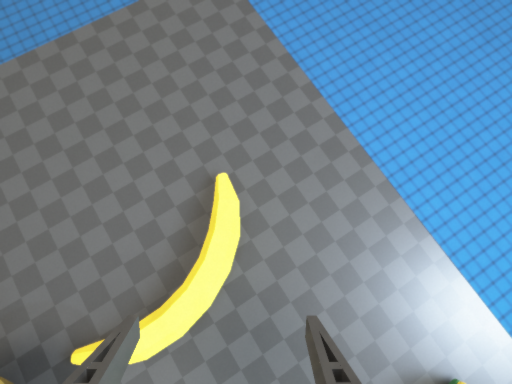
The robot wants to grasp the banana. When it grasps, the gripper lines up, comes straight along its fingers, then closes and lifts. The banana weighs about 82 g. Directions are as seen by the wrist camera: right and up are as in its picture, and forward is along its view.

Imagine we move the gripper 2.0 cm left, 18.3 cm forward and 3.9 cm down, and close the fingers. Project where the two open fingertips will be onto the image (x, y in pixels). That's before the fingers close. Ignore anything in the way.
(188, 286) and (256, 286)

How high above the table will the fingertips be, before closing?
-3.6 cm

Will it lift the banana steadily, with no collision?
No
